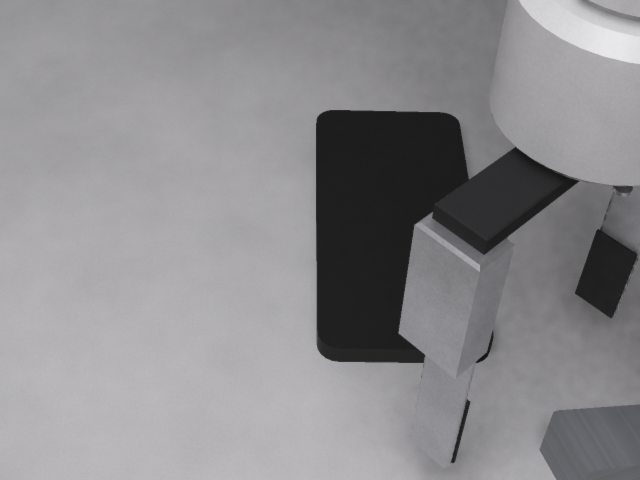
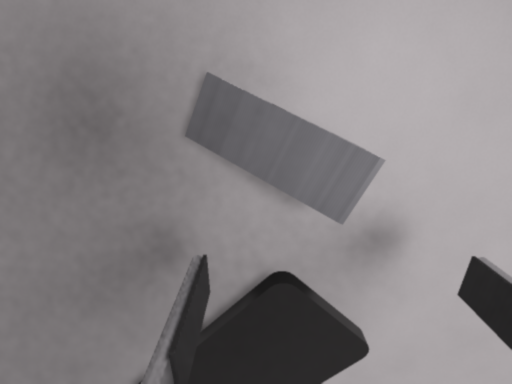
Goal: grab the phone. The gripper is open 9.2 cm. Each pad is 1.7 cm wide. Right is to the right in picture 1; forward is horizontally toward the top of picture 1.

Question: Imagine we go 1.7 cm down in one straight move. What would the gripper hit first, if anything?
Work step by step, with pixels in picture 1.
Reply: Path of the gripper's tip: [519, 371] to [511, 397]
Height above the table: 3.0 cm to 1.4 cm
Nothing is in the way.
Answer: Nothing
